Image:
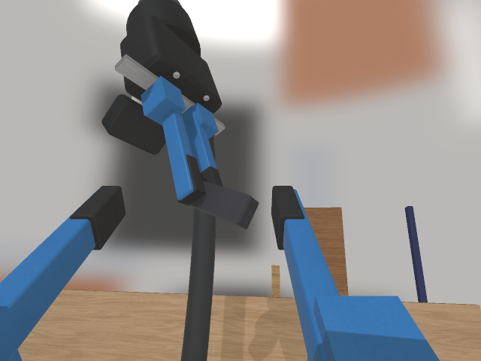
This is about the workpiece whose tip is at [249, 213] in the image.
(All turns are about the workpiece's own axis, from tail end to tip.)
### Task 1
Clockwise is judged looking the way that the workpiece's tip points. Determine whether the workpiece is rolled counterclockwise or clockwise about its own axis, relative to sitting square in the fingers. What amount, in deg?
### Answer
Counterclockwise, 8°
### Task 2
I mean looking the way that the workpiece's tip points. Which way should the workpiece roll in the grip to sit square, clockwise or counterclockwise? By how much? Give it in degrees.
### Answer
Clockwise, 8°
